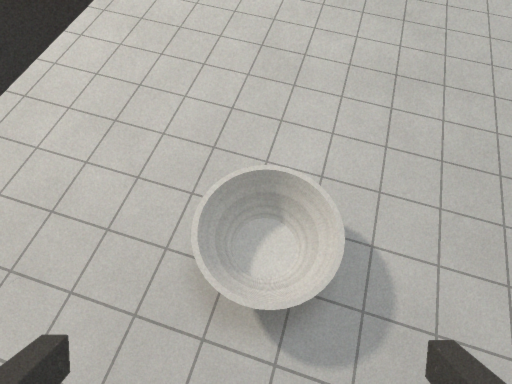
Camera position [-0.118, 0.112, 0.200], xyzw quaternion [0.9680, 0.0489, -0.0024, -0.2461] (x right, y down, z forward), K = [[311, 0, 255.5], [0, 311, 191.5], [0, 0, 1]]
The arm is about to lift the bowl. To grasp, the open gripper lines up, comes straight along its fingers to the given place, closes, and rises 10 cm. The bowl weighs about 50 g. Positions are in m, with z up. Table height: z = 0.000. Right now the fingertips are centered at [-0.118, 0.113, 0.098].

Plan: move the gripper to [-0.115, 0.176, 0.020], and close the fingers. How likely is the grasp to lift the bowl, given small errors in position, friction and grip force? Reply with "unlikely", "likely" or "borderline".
likely

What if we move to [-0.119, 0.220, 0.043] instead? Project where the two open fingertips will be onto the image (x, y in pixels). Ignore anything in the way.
[180, 158] and [351, 162]

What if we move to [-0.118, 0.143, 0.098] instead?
[103, 253] and [412, 258]

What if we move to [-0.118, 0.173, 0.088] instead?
[137, 189] and [390, 194]
